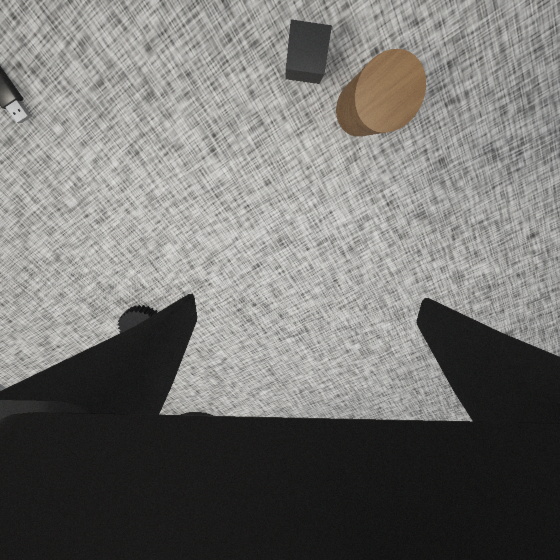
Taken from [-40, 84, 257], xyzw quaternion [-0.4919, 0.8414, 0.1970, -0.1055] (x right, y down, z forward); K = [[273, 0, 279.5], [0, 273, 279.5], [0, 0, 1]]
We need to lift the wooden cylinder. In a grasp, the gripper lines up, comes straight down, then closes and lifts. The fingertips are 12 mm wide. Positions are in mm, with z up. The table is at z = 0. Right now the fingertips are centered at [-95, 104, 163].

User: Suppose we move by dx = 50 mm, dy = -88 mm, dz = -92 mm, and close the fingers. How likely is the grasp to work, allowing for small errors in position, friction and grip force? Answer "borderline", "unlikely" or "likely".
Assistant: unlikely

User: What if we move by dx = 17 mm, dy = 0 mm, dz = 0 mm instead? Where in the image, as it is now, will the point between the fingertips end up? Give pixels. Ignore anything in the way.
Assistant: [286, 275]

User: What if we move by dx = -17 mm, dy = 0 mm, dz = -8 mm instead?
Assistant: [323, 327]
